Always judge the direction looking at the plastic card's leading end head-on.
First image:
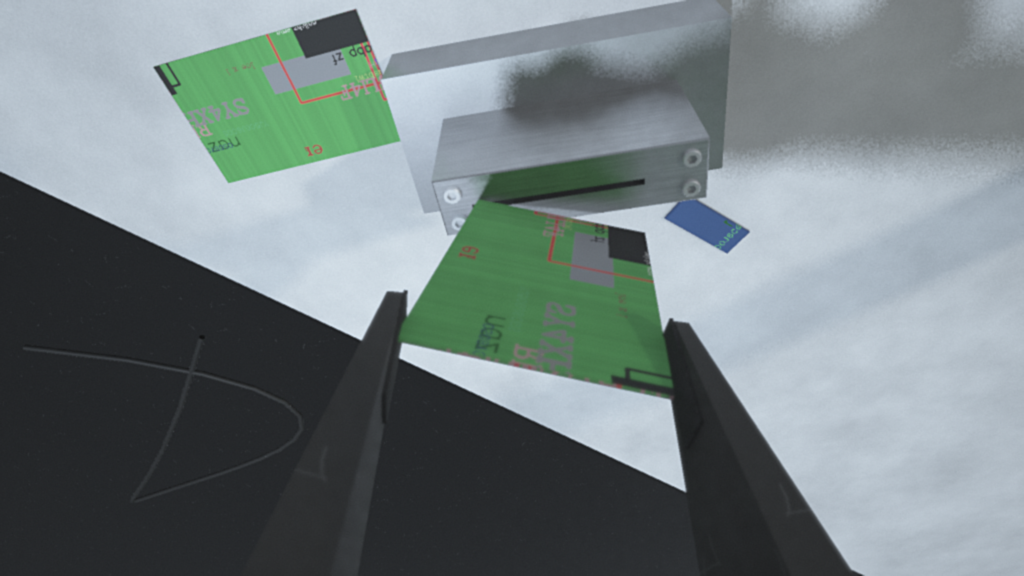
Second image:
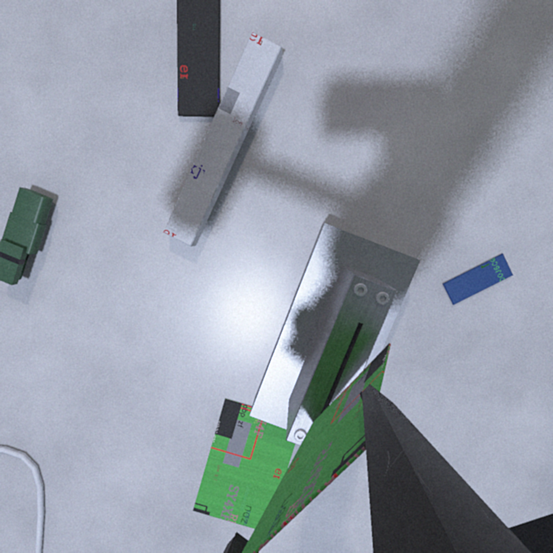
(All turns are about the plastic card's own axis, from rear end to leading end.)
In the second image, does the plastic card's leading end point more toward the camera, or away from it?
Away

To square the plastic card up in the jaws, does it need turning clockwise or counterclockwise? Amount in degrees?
Clockwise, 1.1°

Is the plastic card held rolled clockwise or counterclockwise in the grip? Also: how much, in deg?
Counterclockwise, 1.1°
